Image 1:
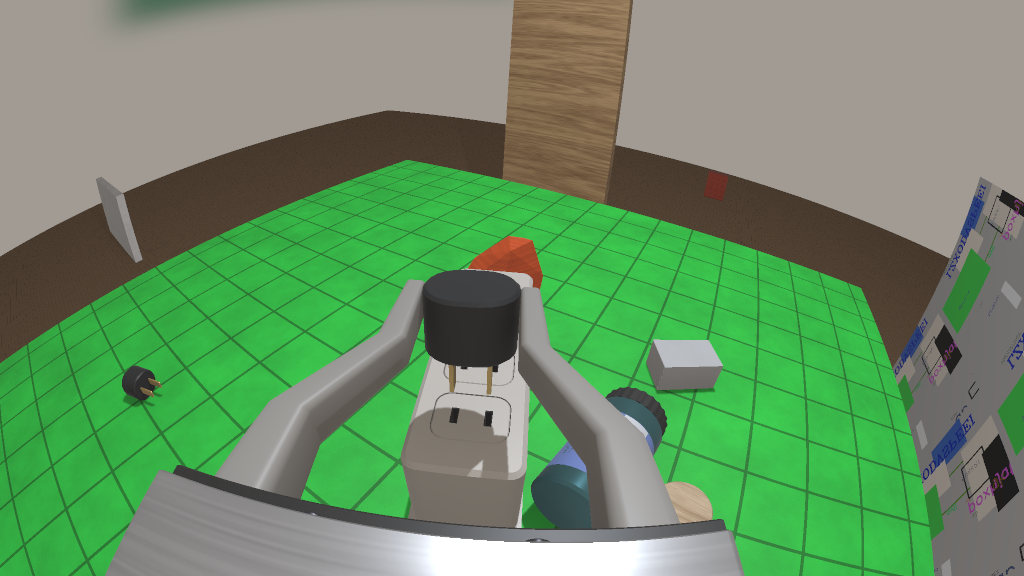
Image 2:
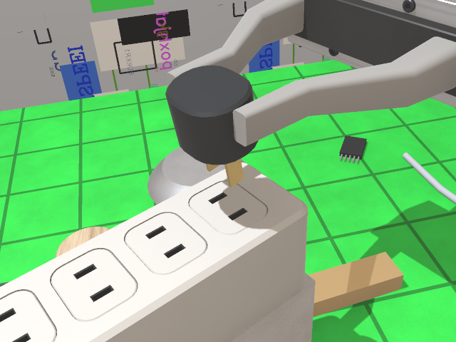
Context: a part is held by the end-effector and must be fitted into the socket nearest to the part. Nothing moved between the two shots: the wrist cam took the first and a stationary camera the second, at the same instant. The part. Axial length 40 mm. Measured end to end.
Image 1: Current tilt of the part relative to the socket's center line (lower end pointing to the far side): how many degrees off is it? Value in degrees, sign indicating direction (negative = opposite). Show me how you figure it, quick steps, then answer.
If it were straight, the part would be seen about 44° from end-on
It's seen about 51° from end-on
Its top leans 51 - 44 = 7° to the far side, so its lower end points to the near side
So: -7
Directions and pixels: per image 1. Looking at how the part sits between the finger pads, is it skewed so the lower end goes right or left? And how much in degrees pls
1 deg right
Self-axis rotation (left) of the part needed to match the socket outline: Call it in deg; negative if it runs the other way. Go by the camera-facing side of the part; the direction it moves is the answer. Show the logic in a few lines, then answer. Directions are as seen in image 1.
Across its lower end, its midline runs from (450, 387) to (491, 389)
Matched to the socket, that would run from (450, 386) to (491, 390)
So it's rolled about 2° right
So: 2
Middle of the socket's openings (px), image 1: (471, 416)
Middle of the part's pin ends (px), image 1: (471, 388)
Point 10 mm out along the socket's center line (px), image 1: (471, 398)
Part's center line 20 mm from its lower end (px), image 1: (471, 339)
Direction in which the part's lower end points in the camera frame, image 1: [-0.05, 0.91, 0.42]
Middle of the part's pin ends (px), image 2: (225, 174)
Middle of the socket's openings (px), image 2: (227, 205)
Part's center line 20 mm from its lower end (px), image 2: (217, 133)
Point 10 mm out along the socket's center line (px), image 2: (226, 186)
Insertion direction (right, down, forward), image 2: [0.06, 0.79, 0.61]
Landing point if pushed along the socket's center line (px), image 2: (227, 205)
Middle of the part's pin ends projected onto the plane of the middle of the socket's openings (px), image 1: (471, 417)
